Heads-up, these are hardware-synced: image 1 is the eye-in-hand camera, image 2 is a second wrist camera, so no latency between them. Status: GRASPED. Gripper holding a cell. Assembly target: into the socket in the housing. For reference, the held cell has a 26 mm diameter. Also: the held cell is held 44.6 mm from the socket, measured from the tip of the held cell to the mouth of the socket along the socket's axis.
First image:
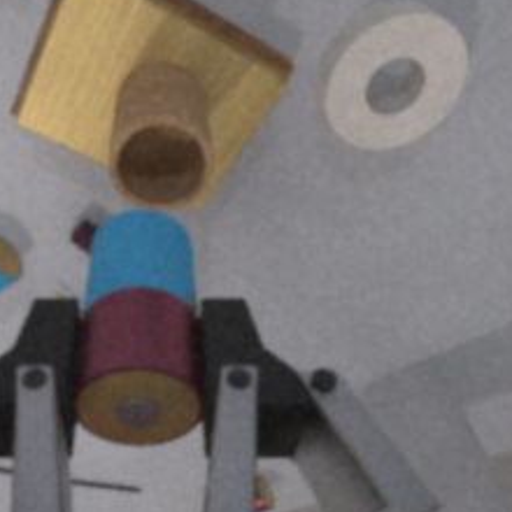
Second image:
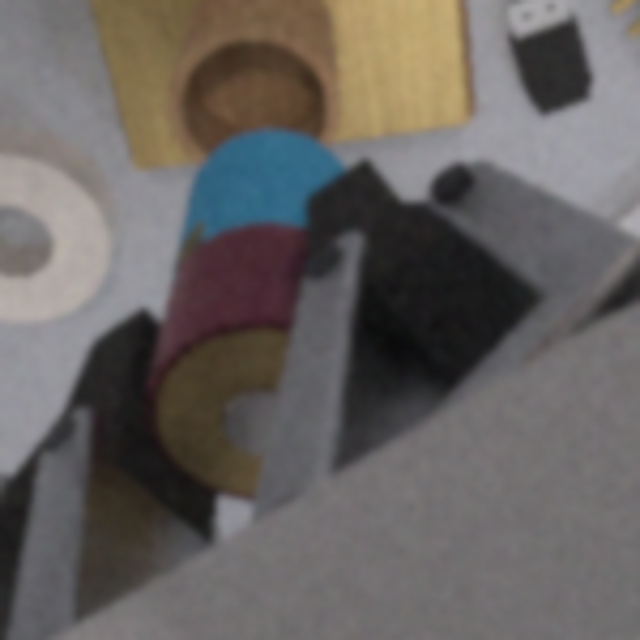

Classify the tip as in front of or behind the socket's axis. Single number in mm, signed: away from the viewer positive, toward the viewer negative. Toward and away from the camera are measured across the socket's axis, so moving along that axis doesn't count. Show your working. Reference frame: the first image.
The first image: tip at (142, 251), socket at (161, 167)
The second image: tip at (274, 206), socket at (254, 109)
Let g be the gap along the axis, d the offset away from the first image's camera, and s the offset to the right in the first image
s ≈ -5.3 mm
In the first image it looks 20.8 mm out along the axis: 0.49 g + 0.87 d + 0.03 s = 20.8
In the second image it looks 14.4 mm out along the axis: 0.38 g - 0.66 d + 0.64 s = 14.4
Solving: g = 44.8 mm, d = -1.2 mm
Final answer: -1.2
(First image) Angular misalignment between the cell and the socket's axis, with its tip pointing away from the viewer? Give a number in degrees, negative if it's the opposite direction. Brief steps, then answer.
If it were straight, the cell would be seen about 38° from end-on
It's seen about 38° from end-on
Its tail end leans 38 - 38 = 0°
Final answer: 0
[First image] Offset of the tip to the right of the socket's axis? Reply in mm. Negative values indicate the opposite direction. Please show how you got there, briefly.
Tip at (142, 251), socket at (161, 167)
Gap along the axis ≈ 44.6 mm
Pushed straight in, it lands at (144, 164)
Its miss has a component of 16.9 px to the left
Scale that way ≈ 3.16 px/mm
Offset = 16.9 / 3.16 = 5.3 mm
Final answer: -5.3
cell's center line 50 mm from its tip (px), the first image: (138, 410)
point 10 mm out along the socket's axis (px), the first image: (161, 183)
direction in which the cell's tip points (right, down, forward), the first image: [0.00, -0.70, 0.72]
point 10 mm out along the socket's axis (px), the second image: (252, 130)
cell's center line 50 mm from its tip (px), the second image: (263, 417)
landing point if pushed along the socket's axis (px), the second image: (279, 98)
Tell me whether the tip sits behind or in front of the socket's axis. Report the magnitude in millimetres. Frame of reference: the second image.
in front, 2.9 mm
